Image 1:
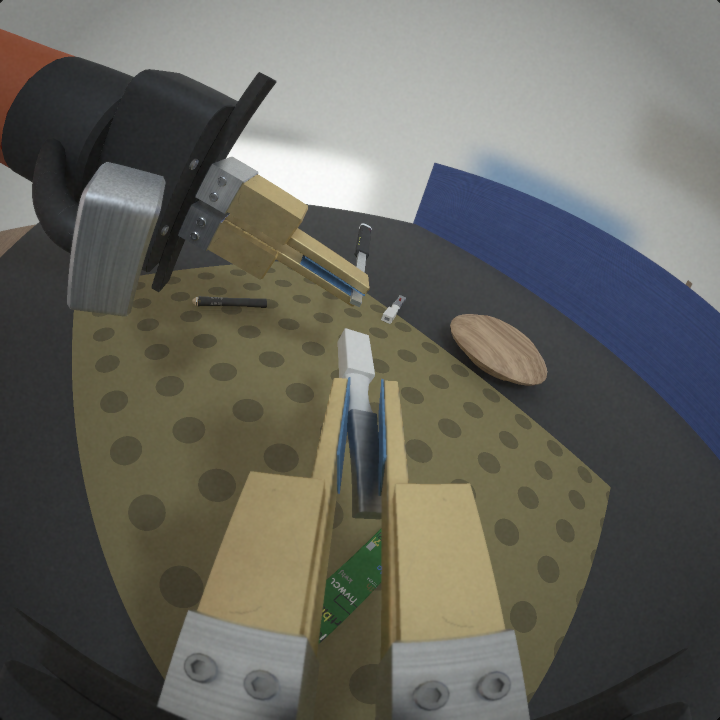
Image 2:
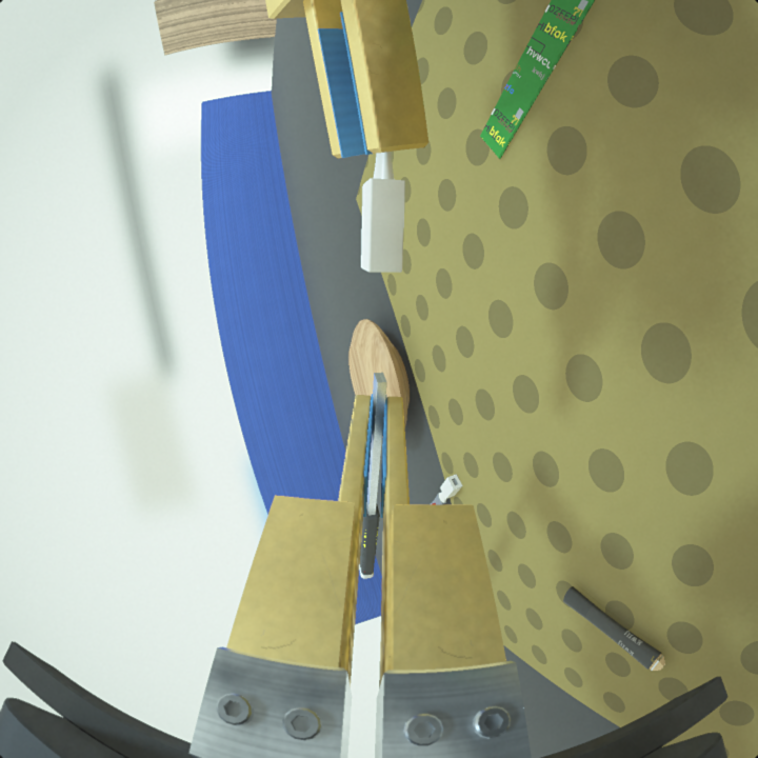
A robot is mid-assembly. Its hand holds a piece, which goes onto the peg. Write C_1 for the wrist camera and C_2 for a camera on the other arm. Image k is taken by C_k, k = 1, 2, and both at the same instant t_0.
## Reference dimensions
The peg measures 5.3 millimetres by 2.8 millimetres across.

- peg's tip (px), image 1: (355, 303)
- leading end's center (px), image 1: (353, 338)
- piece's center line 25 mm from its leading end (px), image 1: (358, 386)
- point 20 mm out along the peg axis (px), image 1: (352, 326)
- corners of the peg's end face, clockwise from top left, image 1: (351, 298), (361, 302), (359, 307), (349, 303)
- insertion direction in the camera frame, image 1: [0.05, -0.65, 0.76]
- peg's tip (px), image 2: (380, 377)
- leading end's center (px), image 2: (380, 270)
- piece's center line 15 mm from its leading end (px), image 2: (382, 209)
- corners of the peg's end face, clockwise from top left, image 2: (373, 372), (383, 372), (387, 382), (377, 382)
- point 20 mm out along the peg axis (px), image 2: (385, 310)
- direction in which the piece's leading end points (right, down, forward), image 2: [-0.03, 0.91, 0.40]
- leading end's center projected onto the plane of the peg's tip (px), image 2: (374, 377)
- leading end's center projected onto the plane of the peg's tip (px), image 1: (357, 300)

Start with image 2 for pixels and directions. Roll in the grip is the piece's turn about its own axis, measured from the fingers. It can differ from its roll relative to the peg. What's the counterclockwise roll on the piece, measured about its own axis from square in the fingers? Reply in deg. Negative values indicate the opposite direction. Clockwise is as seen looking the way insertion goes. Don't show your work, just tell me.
-24

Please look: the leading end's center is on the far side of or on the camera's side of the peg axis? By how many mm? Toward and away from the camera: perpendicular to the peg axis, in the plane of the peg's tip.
0.2 mm to the camera's side

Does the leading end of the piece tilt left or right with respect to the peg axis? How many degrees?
2° right

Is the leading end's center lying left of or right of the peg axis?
left

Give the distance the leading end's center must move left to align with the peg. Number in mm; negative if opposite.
-1.8

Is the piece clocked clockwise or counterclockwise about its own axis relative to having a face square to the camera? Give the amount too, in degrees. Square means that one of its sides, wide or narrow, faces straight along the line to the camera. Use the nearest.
13° counterclockwise

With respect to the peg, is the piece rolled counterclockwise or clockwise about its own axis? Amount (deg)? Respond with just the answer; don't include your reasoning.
1° counterclockwise

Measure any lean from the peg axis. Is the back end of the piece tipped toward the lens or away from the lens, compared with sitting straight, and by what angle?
Away from the lens, 8°

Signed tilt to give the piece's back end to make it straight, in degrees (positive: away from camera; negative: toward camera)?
-8°

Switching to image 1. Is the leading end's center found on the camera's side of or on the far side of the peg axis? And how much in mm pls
1.6 mm to the camera's side

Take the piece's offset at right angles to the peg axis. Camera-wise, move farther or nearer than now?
Farther
